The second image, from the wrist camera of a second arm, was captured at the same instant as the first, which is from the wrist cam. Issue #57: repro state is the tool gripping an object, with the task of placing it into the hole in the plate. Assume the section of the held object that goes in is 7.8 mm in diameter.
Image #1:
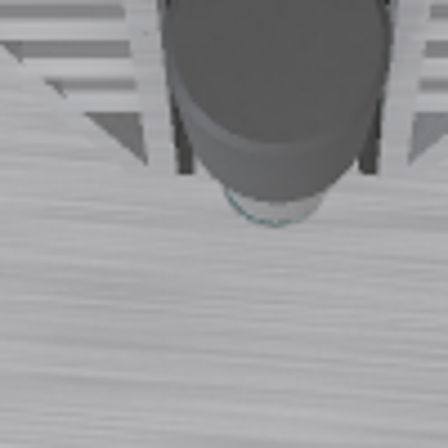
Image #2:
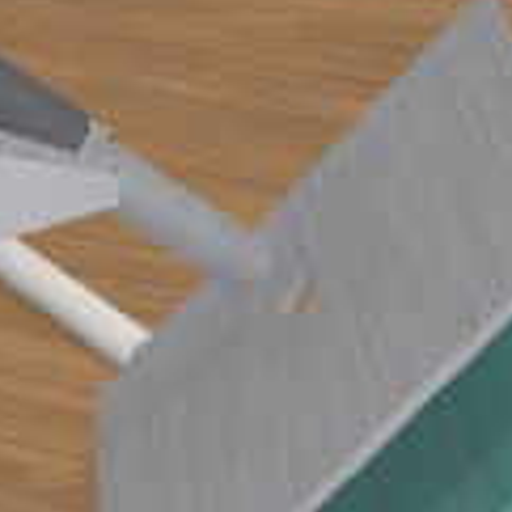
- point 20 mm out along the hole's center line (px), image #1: [280, 164]
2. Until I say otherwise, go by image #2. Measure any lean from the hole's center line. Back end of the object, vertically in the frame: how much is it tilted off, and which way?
5°, down
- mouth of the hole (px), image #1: [275, 171]
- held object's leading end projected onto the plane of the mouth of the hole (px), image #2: [296, 300]
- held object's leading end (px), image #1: [277, 168]
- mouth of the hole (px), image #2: [296, 300]
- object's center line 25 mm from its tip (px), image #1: [277, 123]
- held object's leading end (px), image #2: [255, 269]
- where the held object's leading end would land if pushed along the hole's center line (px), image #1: [275, 171]
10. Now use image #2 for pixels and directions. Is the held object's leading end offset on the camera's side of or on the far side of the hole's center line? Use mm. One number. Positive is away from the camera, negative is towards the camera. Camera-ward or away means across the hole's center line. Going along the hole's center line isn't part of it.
0.0
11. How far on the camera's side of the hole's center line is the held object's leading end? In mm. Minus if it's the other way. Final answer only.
0.0
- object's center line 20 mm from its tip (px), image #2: [133, 191]
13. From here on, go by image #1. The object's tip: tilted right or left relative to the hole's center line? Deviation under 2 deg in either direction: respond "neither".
neither
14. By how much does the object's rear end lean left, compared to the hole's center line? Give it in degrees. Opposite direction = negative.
1
